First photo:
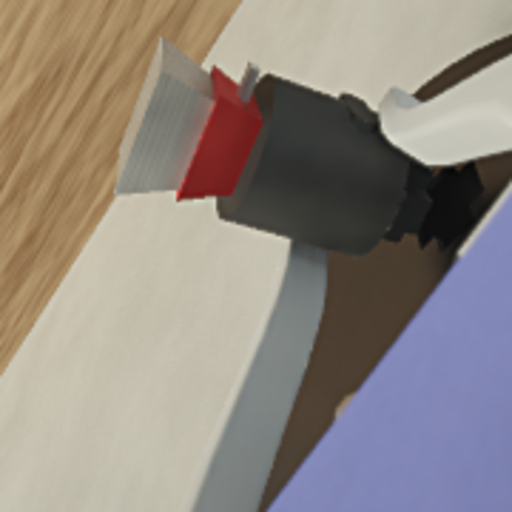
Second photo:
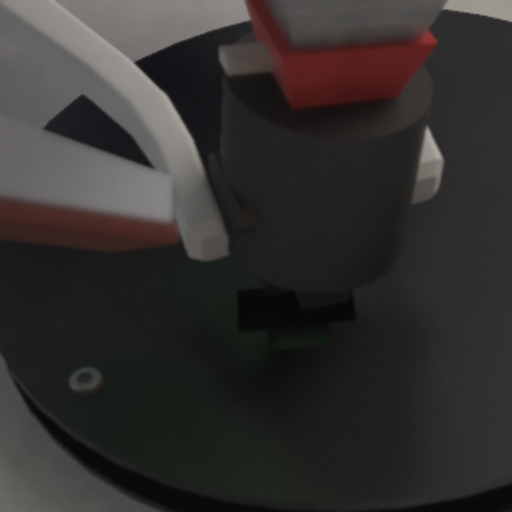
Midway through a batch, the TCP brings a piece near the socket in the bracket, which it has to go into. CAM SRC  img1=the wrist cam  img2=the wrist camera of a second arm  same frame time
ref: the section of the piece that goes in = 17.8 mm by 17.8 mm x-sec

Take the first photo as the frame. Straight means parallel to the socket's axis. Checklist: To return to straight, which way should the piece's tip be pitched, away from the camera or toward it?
The tip should be pitched 6° away from the camera.

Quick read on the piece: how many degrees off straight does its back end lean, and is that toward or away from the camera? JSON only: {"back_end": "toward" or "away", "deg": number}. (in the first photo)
{"back_end": "away", "deg": 6}

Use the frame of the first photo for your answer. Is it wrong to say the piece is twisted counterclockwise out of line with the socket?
No

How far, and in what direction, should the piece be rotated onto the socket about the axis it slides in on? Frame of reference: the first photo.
16 degrees clockwise

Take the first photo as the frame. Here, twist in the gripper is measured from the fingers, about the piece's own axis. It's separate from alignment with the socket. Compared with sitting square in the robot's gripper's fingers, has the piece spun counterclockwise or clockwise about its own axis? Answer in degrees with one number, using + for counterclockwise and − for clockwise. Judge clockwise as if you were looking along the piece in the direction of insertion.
1

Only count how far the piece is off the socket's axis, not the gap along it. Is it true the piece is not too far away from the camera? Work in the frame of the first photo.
No

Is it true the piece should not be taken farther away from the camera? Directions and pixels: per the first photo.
Yes

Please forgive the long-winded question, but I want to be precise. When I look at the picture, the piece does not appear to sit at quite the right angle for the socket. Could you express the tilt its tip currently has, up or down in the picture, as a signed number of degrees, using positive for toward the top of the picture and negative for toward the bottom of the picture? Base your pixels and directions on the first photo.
+9°

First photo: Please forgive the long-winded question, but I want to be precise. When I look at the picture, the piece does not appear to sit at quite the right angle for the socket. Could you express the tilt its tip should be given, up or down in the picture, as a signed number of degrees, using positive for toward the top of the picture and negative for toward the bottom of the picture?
-9°
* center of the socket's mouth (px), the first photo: (446, 204)
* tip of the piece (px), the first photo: (411, 199)
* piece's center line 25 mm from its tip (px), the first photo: (304, 164)
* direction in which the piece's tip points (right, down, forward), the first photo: [0.89, 0.31, 0.35]
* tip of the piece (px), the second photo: (307, 271)
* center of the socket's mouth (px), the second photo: (295, 304)
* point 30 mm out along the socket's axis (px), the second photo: (275, 165)
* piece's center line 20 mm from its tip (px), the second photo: (318, 176)
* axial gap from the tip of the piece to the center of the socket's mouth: 0.8 cm
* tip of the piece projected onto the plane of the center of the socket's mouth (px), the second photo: (312, 302)
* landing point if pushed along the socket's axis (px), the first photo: (438, 212)

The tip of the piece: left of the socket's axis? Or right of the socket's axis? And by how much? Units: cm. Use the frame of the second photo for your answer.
0.3 cm right

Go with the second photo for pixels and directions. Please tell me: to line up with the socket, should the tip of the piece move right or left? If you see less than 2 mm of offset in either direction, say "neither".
left
